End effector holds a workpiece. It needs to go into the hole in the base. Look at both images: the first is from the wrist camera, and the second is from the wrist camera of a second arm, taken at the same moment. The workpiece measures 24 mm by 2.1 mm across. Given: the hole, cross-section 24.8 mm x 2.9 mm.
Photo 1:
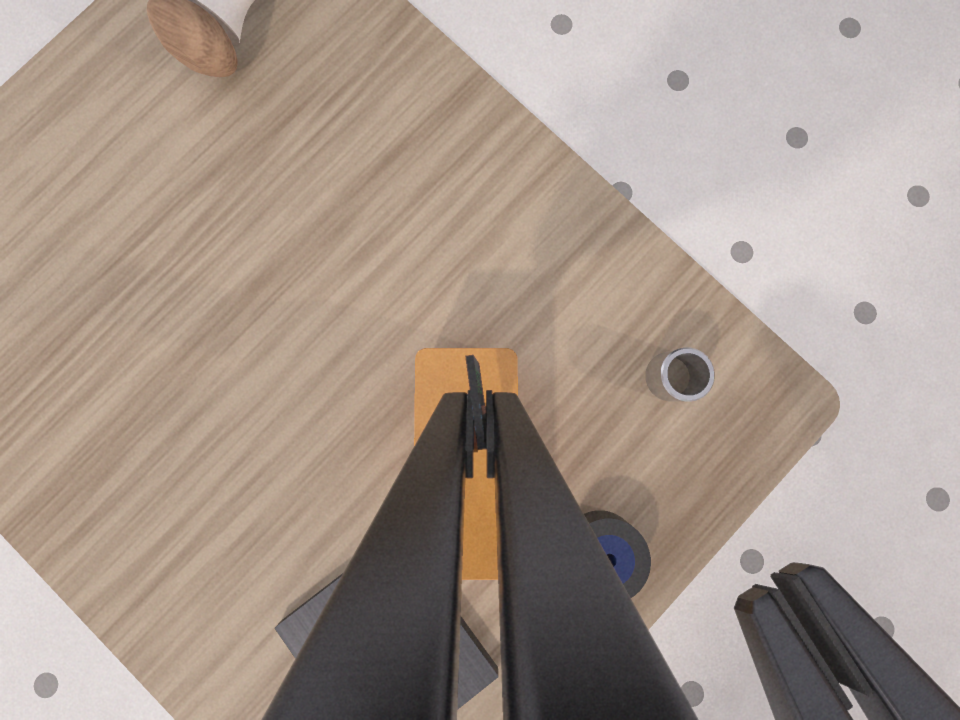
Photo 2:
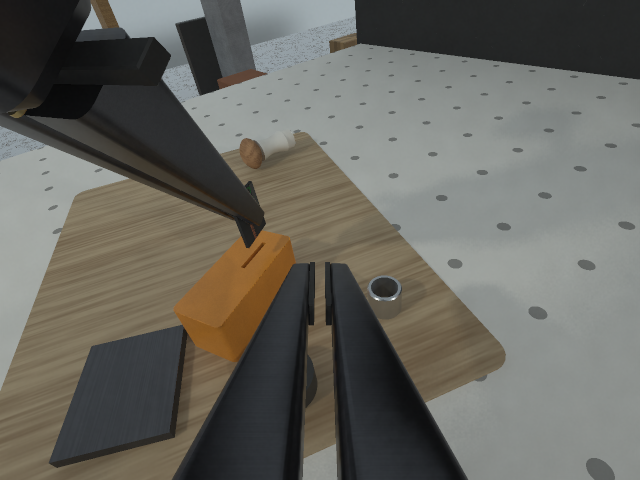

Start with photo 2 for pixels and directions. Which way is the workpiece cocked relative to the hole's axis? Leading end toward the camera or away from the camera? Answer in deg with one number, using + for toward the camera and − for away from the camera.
1.8
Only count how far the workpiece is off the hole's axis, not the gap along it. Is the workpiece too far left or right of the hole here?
right
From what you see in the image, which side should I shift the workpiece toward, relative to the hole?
The left
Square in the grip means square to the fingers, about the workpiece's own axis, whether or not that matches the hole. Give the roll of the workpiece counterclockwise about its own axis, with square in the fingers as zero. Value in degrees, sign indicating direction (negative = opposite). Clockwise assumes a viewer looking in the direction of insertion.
7.8
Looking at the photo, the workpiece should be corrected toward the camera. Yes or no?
Yes
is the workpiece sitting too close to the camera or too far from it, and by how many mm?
too far from the camera, 1.6 mm
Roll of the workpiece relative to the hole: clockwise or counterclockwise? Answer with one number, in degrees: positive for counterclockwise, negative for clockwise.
7.8
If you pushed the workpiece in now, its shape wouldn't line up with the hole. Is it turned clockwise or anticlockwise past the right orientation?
It's turned anticlockwise past it.
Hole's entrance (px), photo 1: (473, 415)
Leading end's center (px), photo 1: (481, 401)
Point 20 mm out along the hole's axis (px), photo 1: (472, 417)
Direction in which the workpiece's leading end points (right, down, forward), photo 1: [0.05, 0.08, 1.00]
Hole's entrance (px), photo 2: (253, 254)
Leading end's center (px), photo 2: (256, 235)
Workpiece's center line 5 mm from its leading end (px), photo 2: (254, 229)
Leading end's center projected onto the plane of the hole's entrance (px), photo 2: (261, 250)
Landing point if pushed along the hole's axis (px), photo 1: (481, 401)
